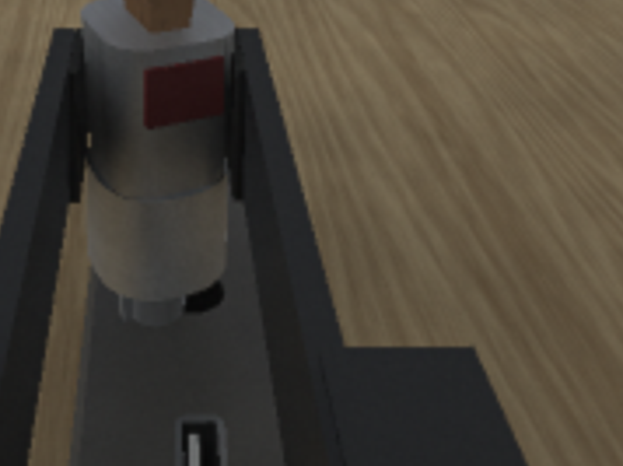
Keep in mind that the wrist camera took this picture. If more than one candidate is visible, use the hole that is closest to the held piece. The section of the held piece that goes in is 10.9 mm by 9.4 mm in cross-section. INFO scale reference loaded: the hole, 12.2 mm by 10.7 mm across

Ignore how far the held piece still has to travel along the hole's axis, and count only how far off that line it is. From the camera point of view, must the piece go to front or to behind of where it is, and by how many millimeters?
To behind, 4 mm

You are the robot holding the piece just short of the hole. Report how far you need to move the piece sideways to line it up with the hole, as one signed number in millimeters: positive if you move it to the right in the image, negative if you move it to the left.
+6 mm

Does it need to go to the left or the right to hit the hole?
right

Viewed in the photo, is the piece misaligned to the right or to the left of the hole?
Left

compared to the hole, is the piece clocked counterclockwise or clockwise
counterclockwise
